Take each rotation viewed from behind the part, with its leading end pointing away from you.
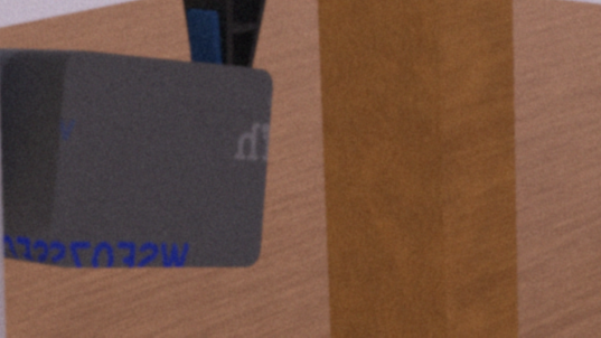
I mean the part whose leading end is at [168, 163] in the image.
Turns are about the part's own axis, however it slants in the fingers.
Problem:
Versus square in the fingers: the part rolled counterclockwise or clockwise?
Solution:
Counterclockwise
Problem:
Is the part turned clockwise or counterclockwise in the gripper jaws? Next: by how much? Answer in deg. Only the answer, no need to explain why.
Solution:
Counterclockwise, 14.9°
